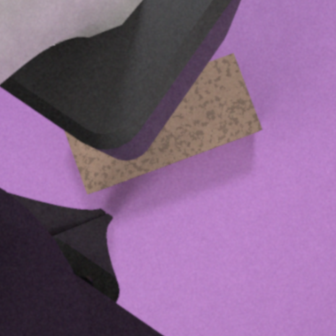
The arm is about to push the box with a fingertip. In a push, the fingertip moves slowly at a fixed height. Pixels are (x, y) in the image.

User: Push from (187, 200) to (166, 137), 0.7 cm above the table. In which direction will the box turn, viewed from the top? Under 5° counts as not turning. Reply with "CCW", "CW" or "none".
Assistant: none
